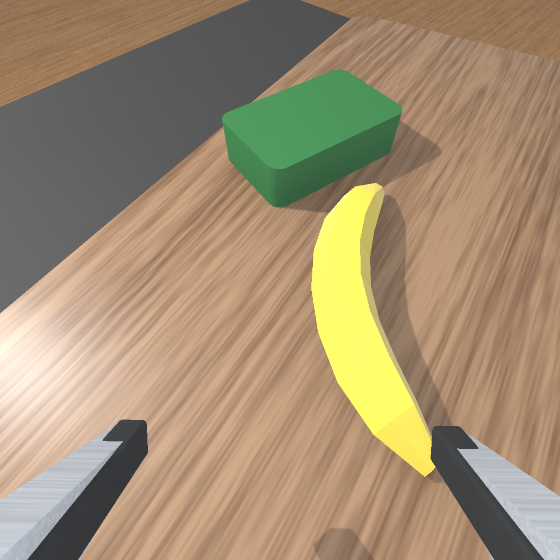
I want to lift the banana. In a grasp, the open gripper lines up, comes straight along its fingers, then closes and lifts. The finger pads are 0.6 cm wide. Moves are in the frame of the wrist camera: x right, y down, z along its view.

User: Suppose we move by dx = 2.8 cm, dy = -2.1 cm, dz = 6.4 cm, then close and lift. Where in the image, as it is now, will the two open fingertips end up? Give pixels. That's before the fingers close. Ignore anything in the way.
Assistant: [267, 323] and [432, 325]

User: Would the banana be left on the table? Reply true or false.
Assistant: false

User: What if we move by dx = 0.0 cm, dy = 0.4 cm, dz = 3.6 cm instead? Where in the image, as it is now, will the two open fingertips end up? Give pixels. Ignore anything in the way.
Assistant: [186, 402] and [386, 405]

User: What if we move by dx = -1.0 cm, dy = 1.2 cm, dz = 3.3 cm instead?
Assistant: [154, 428] and [358, 432]

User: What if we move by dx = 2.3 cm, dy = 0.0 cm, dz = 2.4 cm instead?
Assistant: [247, 403] and [469, 407]

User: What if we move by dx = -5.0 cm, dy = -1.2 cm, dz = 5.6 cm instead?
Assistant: [75, 347] and [246, 349]

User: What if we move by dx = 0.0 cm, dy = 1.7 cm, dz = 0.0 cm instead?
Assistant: [148, 505] and [430, 512]

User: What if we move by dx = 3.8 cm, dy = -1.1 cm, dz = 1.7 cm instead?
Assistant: [297, 376] and [537, 379]
